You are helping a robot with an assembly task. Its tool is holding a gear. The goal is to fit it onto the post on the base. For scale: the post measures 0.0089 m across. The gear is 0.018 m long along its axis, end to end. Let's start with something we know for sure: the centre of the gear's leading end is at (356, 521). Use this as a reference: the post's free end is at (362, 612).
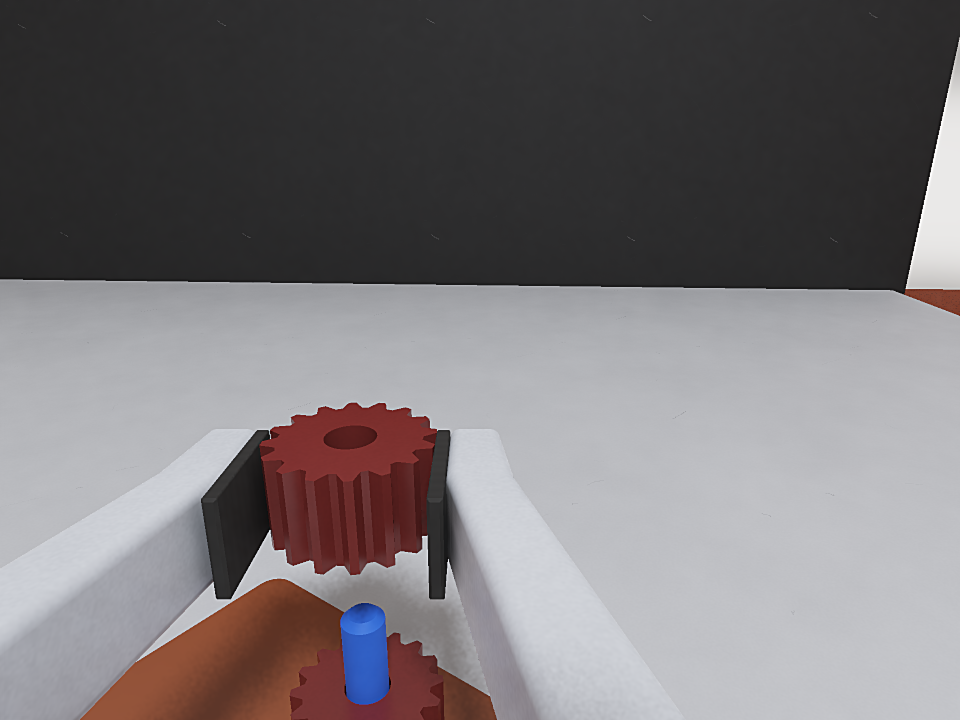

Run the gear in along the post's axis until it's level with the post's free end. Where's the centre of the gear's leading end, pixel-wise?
(363, 609)
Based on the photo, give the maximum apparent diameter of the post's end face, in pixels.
30 px
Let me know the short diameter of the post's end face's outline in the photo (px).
20 px
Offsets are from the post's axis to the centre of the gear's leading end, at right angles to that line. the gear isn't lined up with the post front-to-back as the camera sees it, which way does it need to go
forward, toward the camera
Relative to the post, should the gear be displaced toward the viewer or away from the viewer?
Toward the viewer
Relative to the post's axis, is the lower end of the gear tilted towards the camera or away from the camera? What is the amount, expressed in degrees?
away, 1 degree
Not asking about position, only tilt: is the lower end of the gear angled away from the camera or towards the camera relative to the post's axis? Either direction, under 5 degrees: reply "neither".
neither
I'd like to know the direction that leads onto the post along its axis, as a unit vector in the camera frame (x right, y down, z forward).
[0.00, 0.95, 0.32]
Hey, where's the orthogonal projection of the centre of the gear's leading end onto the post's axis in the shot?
(356, 524)
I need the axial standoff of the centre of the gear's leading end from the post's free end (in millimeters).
20 mm
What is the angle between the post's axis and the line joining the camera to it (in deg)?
51 degrees
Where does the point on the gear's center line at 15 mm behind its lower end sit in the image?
(351, 451)
